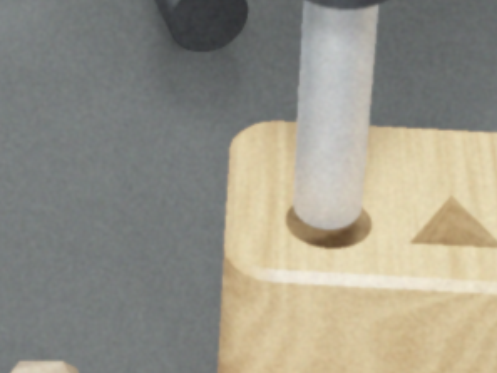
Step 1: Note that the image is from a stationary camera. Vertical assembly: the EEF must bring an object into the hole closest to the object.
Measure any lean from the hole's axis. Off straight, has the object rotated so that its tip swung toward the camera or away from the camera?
Away from the camera
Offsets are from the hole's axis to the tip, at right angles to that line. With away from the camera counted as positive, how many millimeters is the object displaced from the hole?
2.3 mm
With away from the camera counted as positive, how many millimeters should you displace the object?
-2.3 mm
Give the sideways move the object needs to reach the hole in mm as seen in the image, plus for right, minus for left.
+0.6 mm
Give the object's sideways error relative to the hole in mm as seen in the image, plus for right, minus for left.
-0.6 mm
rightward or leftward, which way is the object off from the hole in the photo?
leftward
